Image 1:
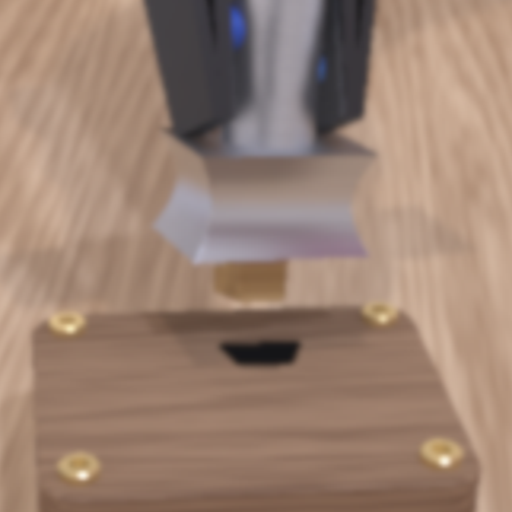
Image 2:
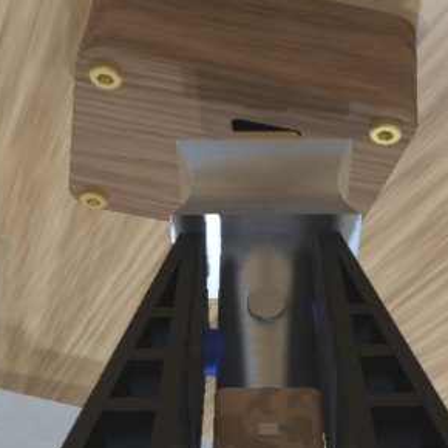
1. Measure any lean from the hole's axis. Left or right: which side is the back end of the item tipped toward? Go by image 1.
Right
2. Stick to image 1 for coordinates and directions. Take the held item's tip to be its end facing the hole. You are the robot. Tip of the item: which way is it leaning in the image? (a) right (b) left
b
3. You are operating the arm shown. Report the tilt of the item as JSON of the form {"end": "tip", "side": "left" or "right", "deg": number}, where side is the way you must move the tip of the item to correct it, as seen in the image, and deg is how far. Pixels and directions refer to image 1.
{"end": "tip", "side": "right", "deg": 2}
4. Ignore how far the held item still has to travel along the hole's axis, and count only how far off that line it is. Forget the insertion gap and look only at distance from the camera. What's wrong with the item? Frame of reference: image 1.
Too far from the camera.
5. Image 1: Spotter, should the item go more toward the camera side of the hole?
Yes
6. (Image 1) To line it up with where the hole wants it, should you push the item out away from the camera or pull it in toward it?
Pull in
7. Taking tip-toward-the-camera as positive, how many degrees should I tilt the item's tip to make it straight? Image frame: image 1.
-10 degrees
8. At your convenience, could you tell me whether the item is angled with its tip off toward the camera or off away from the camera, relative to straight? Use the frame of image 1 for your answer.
Toward
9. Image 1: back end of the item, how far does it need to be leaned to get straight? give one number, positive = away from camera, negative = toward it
-10°
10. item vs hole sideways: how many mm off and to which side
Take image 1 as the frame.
2 mm, left
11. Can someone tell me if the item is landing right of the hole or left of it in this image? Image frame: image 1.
It's landing left of it.
